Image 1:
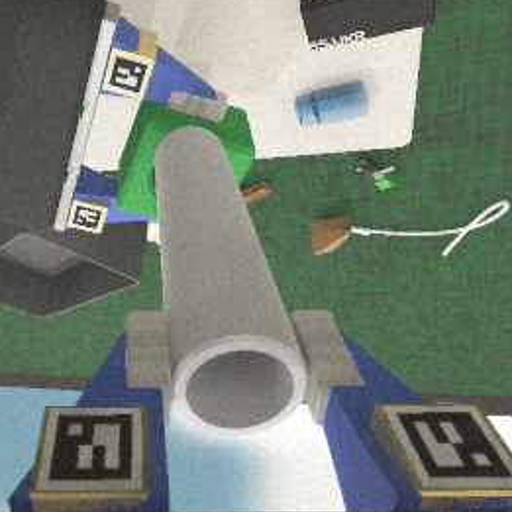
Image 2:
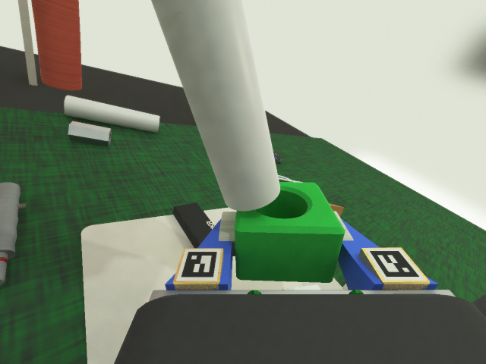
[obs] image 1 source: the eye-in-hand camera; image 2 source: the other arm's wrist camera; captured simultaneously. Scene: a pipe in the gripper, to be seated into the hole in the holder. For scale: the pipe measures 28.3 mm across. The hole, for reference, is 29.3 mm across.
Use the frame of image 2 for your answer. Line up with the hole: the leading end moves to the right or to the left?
right
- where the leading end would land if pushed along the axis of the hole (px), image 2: (251, 203)

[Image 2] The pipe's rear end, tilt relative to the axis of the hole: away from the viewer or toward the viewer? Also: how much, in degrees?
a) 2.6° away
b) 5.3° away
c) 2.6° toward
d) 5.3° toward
d

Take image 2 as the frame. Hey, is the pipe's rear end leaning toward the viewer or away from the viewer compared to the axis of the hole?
toward
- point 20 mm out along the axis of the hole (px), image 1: (189, 211)
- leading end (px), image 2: (251, 192)
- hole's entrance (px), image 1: (186, 180)
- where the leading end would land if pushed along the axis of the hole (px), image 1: (188, 150)
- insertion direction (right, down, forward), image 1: [0.00, -0.70, 0.71]
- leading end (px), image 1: (189, 160)

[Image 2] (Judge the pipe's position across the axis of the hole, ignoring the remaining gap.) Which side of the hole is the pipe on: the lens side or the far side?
the lens side

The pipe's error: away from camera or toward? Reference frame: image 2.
Toward the camera.

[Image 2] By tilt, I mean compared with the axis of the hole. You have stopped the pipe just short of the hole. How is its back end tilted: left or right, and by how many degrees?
Left, 13.5°

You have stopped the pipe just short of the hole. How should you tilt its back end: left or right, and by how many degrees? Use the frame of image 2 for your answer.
Right, 13.5°
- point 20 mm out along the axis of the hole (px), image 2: (282, 164)
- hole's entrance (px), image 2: (279, 199)
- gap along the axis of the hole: 6.5 mm
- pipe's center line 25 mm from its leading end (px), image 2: (238, 146)

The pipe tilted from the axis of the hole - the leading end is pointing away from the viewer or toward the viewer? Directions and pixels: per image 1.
away
